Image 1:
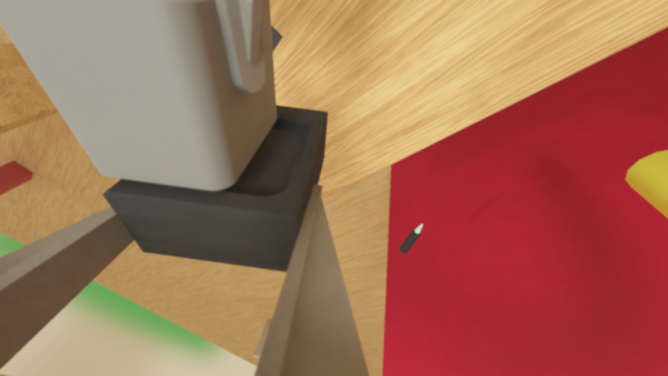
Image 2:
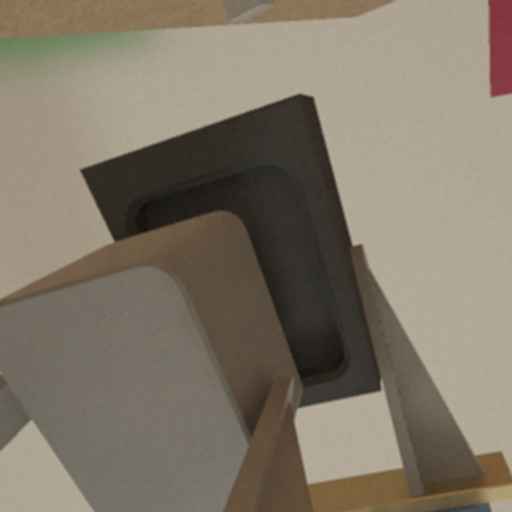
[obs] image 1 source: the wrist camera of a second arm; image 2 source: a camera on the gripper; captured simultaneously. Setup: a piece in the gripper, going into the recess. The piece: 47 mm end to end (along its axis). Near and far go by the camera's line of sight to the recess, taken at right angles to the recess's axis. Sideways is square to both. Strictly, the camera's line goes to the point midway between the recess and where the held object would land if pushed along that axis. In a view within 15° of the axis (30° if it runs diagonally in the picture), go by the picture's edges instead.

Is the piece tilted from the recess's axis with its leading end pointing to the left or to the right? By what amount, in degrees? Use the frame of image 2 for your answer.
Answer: Left, 0.1°
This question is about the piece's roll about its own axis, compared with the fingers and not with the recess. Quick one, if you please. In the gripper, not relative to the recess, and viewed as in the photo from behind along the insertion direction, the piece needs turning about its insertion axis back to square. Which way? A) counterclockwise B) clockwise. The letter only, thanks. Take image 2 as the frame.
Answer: B
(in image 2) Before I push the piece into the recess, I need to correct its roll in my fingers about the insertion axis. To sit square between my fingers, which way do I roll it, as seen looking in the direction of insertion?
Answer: Clockwise
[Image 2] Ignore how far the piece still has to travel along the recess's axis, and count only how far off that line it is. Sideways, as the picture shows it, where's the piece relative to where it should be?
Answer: Too far left
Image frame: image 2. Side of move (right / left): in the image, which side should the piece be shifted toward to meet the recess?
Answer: Right
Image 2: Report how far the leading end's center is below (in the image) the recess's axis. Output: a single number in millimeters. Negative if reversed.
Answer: +9.4
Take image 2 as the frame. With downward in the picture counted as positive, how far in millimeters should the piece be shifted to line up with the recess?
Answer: -9.4 mm
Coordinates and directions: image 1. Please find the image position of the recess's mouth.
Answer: (246, 140)
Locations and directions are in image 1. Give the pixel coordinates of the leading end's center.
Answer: (206, 139)
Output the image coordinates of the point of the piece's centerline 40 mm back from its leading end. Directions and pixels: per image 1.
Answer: (172, 14)
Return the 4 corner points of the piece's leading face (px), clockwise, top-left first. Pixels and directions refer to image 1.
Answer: (94, 174), (193, 105), (278, 116), (227, 192)
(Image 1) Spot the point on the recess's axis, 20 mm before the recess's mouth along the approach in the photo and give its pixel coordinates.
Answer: (239, 92)
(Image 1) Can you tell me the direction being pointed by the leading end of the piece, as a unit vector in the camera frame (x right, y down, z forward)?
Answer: [-0.09, 0.76, 0.65]
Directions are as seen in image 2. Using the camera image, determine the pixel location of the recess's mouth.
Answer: (243, 295)
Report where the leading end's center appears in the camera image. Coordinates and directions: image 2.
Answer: (205, 328)
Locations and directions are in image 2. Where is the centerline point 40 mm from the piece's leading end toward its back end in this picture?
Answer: (147, 404)
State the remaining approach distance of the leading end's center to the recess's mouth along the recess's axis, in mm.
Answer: 2.0 mm
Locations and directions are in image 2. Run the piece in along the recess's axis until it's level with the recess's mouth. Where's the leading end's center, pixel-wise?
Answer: (207, 326)
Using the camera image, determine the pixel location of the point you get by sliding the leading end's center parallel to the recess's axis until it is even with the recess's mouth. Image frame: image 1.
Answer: (207, 143)
